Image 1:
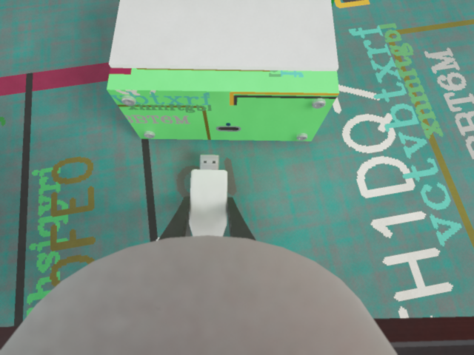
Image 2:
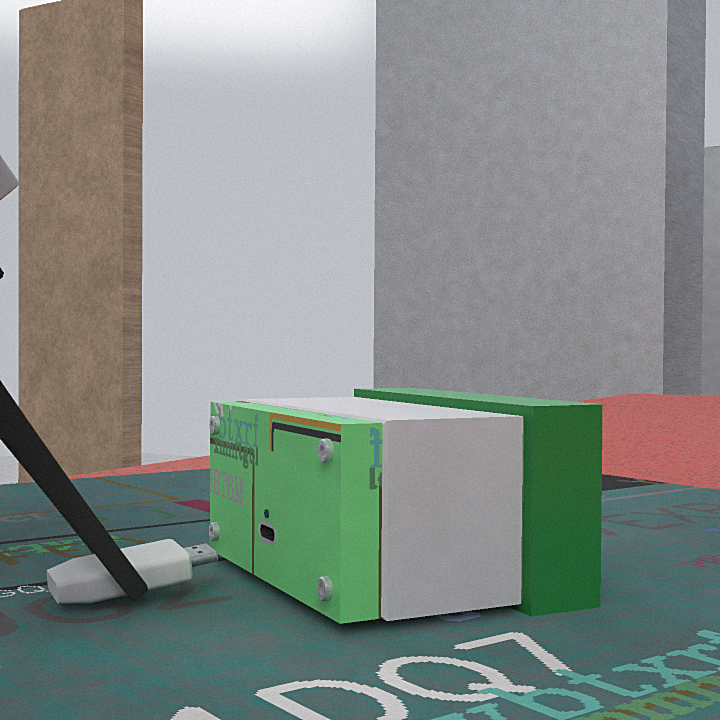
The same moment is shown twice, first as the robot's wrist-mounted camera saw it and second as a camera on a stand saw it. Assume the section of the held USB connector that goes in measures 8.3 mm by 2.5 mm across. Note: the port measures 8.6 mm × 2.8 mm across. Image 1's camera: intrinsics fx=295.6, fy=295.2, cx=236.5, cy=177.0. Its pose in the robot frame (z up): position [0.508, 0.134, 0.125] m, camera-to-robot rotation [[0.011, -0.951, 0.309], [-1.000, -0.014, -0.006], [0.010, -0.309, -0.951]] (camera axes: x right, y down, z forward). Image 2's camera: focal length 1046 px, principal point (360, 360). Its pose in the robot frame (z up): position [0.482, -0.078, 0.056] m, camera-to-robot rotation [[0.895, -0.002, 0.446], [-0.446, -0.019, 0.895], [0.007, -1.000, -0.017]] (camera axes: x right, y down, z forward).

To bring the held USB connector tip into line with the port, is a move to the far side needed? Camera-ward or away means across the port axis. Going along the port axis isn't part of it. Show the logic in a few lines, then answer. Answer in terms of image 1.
Image 1: tip at (209, 155), port at (228, 128)
Image 2: tip at (212, 552), port at (267, 532)
Let g be the gap along the axis, d the offset away from image 1's camera, and s the offset to the right in image 1
s ≈ -7.5 mm
In image 1 it looks 11.3 mm out along the axis: 0.89 g + 0.46 d + 0.02 s = 11.3
In image 2 it looks 3.3 mm across the axis (down is positive): 0.97 d + 0.25 s = 3.3
Solving: g = 10.1 mm, d = 5.3 mm
=> No
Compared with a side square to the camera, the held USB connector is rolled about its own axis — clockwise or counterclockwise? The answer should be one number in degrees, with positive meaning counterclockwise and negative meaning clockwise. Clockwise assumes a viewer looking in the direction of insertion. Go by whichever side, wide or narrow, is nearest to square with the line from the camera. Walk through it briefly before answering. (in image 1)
Across its tip, its midline runs from (200, 154) to (219, 155)
Square to the camera, that would run from (200, 154) to (219, 155)
So it's rolled about 0°
=> 0
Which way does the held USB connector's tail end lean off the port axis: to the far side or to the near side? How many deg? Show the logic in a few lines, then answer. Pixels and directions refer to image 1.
If it were straight, the held USB connector would be seen about 68° from end-on
It's seen about 75° from end-on
Its tail end leans 75 - 68 = 7° to the far side, so its tip points to the near side
=> 7 deg to the far side
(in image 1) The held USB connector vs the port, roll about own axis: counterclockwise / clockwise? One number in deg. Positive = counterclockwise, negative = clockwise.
-5
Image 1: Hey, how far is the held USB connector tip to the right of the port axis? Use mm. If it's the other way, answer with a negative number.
-7.5
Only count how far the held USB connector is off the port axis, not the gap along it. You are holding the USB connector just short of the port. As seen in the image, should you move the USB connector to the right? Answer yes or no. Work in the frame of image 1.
Yes
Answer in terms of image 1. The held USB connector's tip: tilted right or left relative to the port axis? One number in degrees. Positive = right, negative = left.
-1
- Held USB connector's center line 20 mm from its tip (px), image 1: (208, 202)
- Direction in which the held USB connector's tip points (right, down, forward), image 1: [0.00, -0.98, 0.19]
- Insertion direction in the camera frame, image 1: [0.01, -0.95, 0.31]
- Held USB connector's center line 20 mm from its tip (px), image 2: (123, 571)
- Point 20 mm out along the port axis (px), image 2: (179, 539)
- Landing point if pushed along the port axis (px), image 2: (254, 548)
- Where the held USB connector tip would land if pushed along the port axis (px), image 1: (210, 133)
